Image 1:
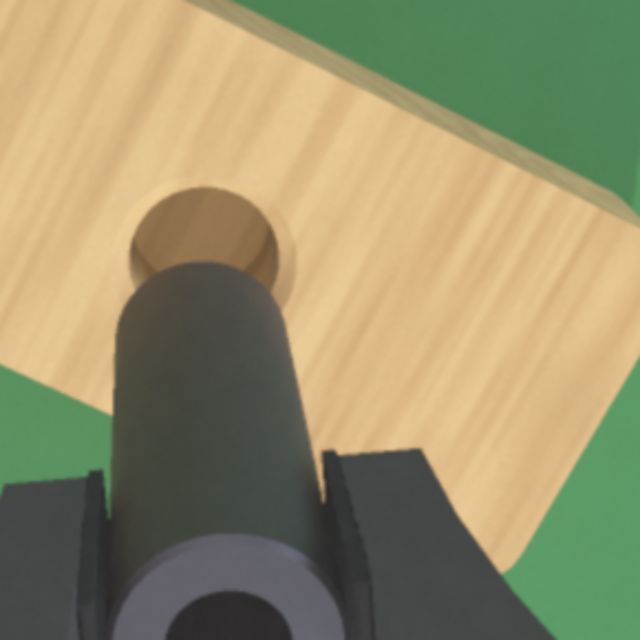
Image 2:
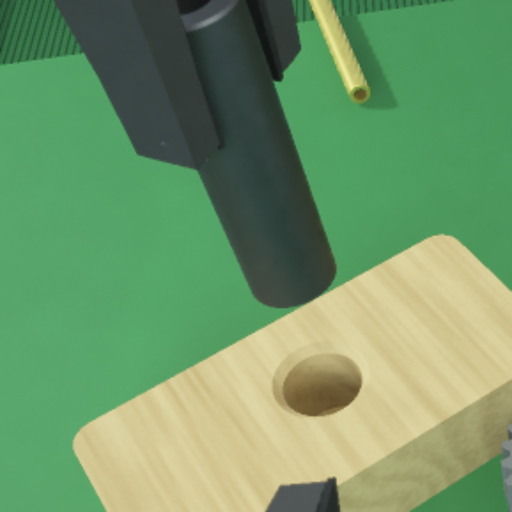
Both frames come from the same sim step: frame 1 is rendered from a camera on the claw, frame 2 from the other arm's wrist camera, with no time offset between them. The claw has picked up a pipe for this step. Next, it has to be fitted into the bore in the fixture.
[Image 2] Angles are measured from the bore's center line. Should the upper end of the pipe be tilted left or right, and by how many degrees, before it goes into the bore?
Right, 2 degrees
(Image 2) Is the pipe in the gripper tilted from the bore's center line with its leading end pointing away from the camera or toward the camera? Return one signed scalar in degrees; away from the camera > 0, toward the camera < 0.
-2
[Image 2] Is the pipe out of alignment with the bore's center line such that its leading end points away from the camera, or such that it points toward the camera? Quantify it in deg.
toward, 2°
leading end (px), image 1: (201, 343)
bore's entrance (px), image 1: (204, 264)
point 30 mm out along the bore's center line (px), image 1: (212, 340)
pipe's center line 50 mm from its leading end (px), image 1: (221, 573)
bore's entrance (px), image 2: (320, 378)
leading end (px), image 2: (293, 275)
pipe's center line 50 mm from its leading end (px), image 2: (209, 61)
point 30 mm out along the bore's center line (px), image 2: (290, 288)
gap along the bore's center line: 33 mm
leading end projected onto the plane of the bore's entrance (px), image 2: (326, 375)
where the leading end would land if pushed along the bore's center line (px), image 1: (194, 259)
